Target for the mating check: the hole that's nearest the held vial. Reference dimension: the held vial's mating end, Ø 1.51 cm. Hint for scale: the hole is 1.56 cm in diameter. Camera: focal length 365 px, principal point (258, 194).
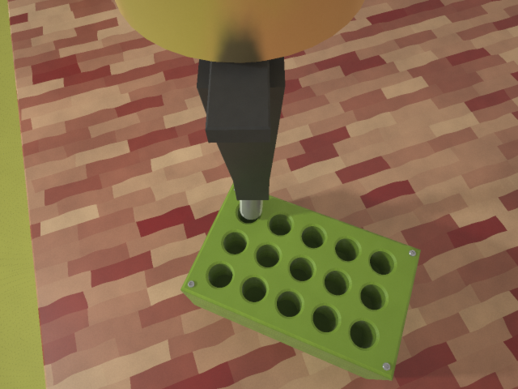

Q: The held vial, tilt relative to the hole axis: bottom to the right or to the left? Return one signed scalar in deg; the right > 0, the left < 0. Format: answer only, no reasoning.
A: -2.1

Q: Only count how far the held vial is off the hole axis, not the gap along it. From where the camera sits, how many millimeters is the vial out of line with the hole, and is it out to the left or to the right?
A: 1.7 mm, to the right

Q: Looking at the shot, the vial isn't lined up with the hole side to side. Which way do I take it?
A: Left

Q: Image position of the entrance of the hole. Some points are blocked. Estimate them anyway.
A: (248, 212)

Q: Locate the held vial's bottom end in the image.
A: (251, 209)

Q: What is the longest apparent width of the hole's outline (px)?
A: 23

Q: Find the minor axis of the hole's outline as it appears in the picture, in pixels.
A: 21

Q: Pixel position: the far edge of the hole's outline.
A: (248, 201)

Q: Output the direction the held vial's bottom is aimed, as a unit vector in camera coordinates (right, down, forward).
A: [-0.03, 0.43, 0.90]

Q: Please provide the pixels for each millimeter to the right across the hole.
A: 1.4

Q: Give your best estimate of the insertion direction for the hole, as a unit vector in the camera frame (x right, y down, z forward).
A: [0.00, 0.44, 0.90]

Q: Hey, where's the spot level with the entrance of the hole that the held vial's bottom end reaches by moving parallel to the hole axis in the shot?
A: (251, 212)

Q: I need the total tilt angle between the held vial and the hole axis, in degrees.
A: 2.2
